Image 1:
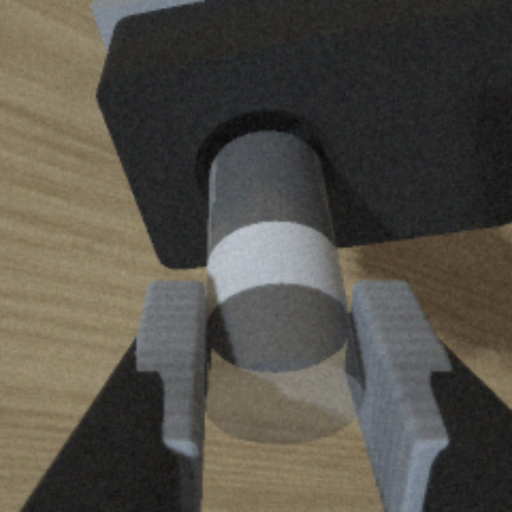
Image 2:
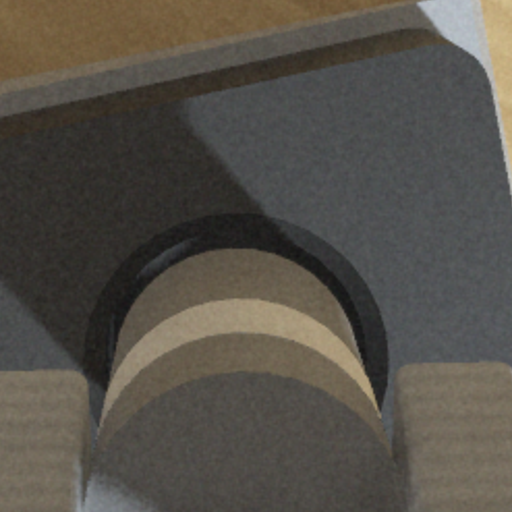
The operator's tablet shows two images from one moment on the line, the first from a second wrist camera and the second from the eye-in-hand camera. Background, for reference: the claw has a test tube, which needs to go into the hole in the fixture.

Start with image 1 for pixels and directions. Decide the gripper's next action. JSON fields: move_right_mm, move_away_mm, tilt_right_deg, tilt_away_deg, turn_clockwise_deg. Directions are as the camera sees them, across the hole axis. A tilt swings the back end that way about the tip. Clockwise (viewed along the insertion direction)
{"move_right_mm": 0.0, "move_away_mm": -0.1, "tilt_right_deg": 0, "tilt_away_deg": 0, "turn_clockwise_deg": 0}

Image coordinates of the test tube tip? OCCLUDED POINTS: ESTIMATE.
(265, 175)

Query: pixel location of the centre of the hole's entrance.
(265, 171)

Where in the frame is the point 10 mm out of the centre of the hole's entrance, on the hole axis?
(267, 202)

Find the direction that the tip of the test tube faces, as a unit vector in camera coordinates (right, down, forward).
[0.00, -0.70, 0.71]

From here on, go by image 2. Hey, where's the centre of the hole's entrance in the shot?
(236, 364)

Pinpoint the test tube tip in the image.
(236, 366)

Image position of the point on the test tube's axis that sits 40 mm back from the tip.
(242, 479)

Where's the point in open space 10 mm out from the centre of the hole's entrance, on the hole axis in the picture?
(237, 388)

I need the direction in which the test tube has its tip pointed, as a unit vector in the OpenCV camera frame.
[-0.01, -0.24, 0.97]

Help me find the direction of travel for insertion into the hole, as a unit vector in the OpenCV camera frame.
[-0.01, -0.24, 0.97]

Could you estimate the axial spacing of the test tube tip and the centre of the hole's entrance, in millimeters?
1.3 mm

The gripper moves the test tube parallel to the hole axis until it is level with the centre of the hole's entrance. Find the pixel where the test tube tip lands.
(235, 363)

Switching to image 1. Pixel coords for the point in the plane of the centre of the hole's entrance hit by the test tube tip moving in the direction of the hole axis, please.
(265, 171)

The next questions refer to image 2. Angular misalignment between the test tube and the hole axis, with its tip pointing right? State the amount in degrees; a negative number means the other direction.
0
